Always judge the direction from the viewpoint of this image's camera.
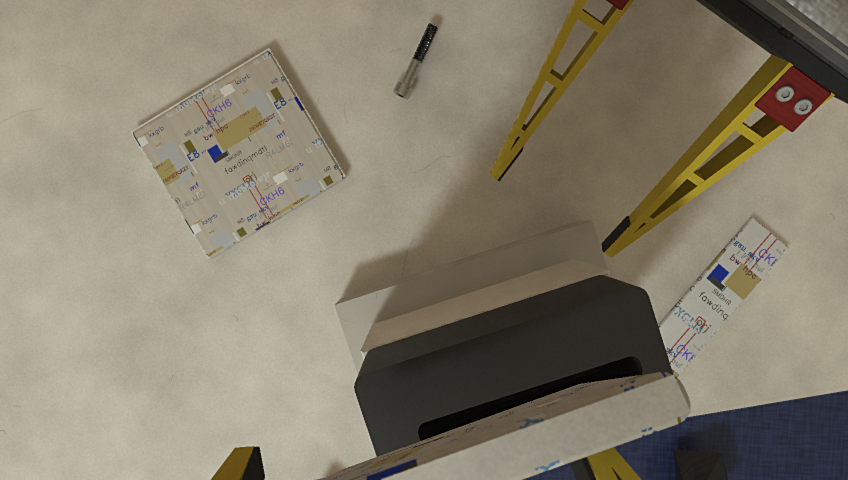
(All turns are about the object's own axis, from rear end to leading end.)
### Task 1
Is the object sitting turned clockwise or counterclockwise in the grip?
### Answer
counterclockwise

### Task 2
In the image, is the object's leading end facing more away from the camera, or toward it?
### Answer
away
